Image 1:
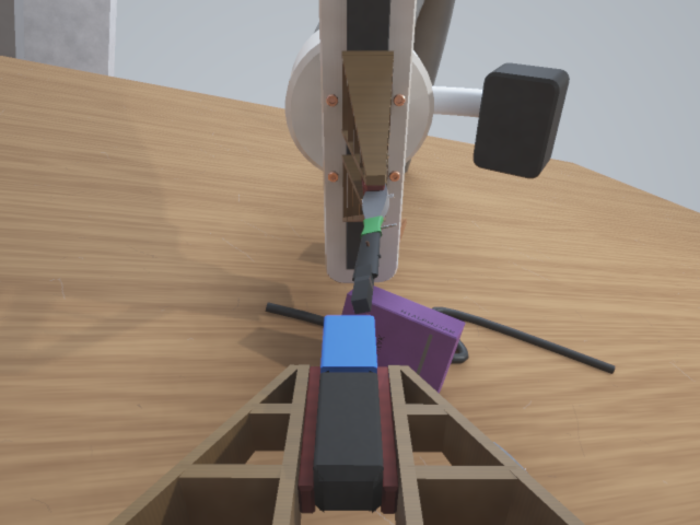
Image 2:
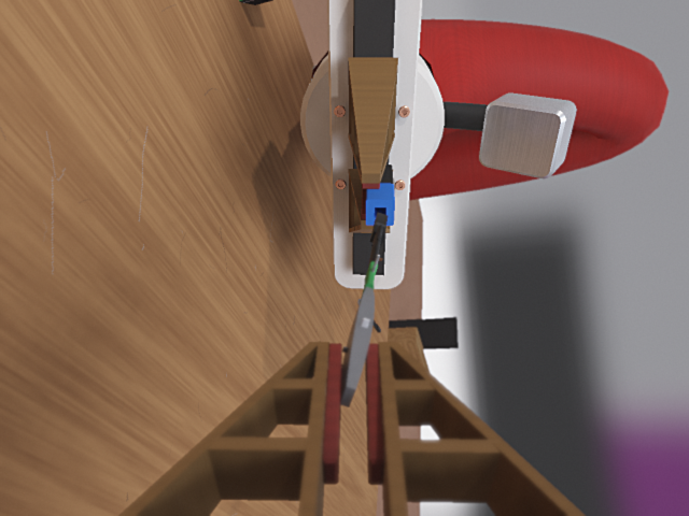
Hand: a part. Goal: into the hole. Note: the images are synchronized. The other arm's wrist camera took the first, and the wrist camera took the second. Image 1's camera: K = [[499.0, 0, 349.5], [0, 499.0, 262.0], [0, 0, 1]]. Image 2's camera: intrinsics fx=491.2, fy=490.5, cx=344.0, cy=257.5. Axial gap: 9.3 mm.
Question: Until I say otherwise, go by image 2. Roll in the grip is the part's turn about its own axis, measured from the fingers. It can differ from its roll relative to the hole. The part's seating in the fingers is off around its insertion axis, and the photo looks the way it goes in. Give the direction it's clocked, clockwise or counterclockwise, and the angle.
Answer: clockwise, 16°
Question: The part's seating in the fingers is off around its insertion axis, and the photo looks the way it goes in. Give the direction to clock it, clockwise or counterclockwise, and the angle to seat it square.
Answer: counterclockwise, 16°
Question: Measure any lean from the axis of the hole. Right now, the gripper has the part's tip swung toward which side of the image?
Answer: Right
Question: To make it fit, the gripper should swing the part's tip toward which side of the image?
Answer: Left
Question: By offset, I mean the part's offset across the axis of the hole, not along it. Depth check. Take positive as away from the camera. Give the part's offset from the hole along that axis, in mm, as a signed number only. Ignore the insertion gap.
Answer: -2.4
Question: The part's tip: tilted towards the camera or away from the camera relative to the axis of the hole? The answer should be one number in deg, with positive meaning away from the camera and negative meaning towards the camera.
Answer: +6
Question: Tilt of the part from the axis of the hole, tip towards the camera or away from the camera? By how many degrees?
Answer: away, 6°
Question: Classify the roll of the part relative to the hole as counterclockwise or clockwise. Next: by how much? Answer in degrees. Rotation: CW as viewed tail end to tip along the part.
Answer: clockwise, 16°
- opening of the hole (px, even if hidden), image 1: (349, 335)
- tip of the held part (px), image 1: (360, 306)
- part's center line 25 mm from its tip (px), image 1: (368, 255)
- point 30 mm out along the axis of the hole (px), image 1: (349, 257)
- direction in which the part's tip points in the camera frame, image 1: [-0.10, 0.45, -0.89]
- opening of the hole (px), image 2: (380, 212)
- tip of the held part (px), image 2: (381, 218)
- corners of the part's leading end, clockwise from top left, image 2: (377, 212), (388, 215), (384, 225), (374, 221)
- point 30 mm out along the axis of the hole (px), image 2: (381, 258)
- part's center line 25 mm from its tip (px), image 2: (375, 251)
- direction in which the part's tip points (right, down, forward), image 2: [0.13, -0.43, 0.89]
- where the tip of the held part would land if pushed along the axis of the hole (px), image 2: (380, 206)
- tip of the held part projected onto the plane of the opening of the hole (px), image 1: (361, 334)
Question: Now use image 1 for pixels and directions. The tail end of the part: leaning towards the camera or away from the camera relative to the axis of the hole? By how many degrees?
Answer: away, 5°
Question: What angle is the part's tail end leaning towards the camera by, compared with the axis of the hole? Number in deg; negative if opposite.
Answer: -5
